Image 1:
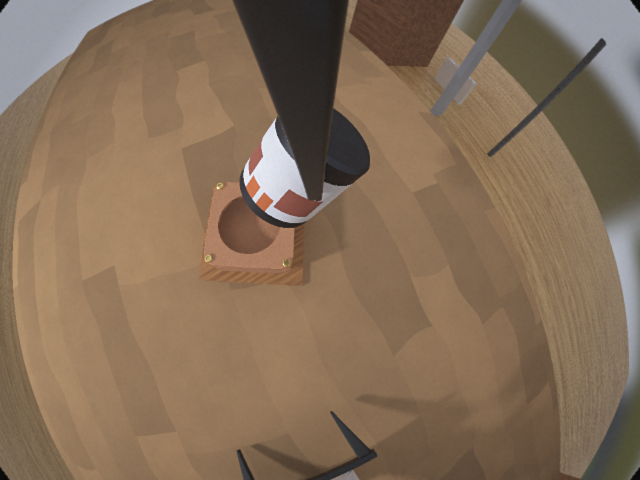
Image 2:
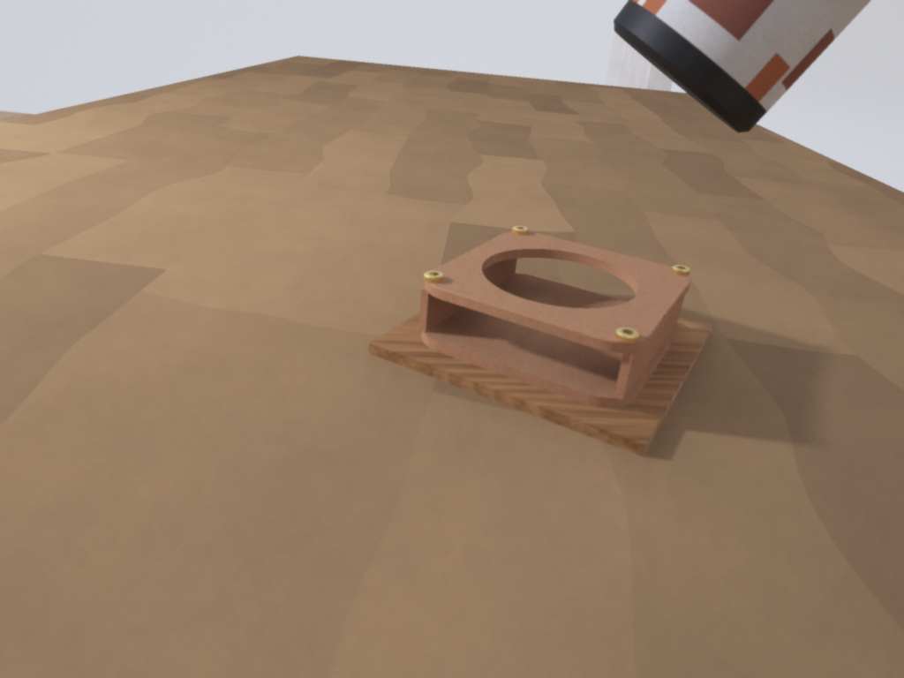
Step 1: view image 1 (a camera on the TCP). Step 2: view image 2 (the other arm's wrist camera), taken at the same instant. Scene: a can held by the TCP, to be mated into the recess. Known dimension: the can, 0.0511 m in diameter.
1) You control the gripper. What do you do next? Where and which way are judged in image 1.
Tilt the can's tail end 30.4 deg left and 3.1 deg toward the camera, pivoting on its bottom. Shift the can 24.7 mm left and 14.0 mm away from the camera. Then push it straight in.
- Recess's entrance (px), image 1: [248, 222]
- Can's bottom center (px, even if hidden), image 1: [277, 192]
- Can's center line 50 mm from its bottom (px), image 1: [326, 137]
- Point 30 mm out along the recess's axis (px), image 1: [243, 208]
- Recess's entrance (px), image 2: [559, 275]
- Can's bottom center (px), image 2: [676, 81]
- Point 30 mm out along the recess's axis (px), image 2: [572, 195]
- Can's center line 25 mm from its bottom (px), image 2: [741, 4]
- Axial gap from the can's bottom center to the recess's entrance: 70.8 mm
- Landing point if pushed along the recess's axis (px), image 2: [627, 301]
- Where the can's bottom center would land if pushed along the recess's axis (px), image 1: [278, 231]

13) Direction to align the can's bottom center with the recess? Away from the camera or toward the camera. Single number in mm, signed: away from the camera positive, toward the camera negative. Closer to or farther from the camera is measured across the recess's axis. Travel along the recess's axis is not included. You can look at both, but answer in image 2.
13.7

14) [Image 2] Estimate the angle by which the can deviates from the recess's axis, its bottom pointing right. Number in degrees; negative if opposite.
-30.3

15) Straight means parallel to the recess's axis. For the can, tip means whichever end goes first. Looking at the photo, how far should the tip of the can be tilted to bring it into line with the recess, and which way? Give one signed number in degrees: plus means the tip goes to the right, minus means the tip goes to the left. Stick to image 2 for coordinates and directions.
30.3°
